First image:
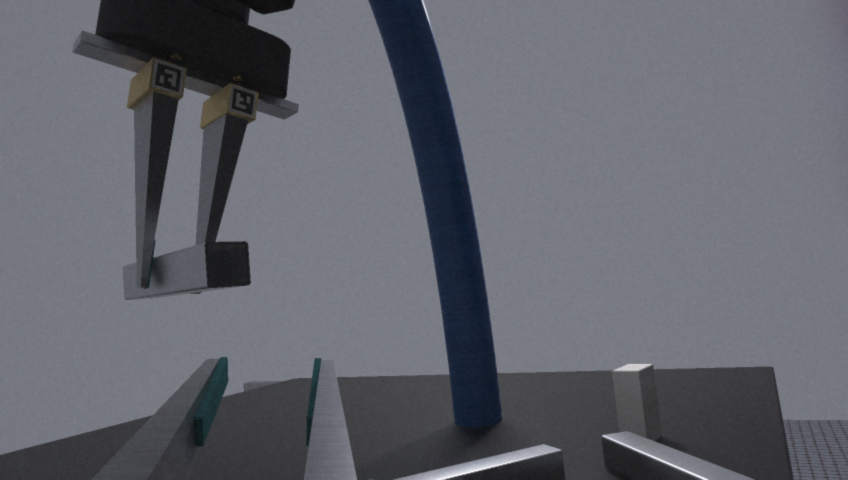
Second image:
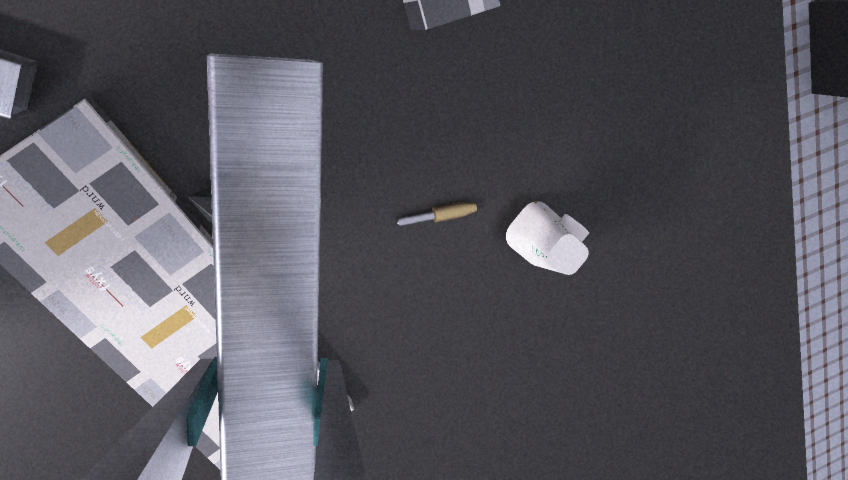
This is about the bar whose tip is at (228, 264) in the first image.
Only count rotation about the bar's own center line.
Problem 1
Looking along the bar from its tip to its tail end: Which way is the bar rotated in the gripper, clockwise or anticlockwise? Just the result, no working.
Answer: Anticlockwise
